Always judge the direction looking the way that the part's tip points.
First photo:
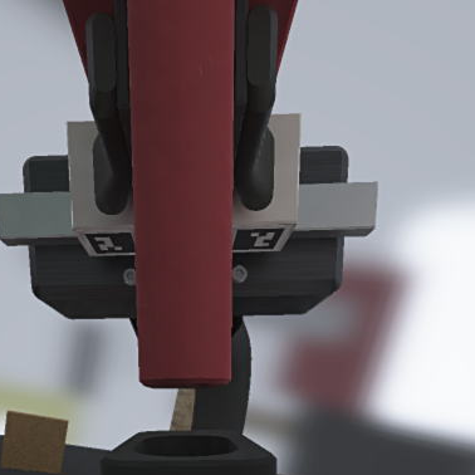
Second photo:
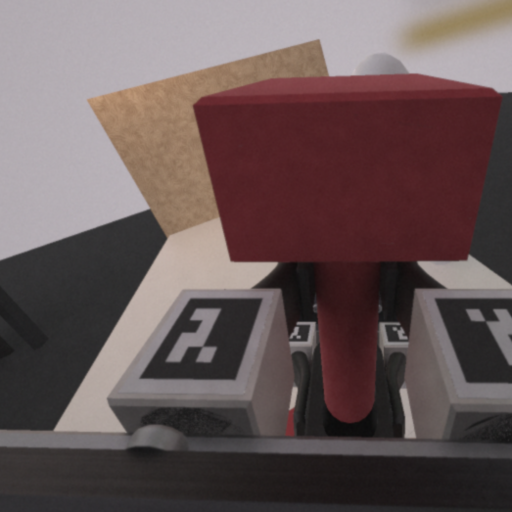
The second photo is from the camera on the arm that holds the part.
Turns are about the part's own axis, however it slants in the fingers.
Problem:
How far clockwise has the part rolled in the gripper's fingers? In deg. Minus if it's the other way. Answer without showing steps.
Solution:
0
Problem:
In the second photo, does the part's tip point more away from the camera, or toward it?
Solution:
away
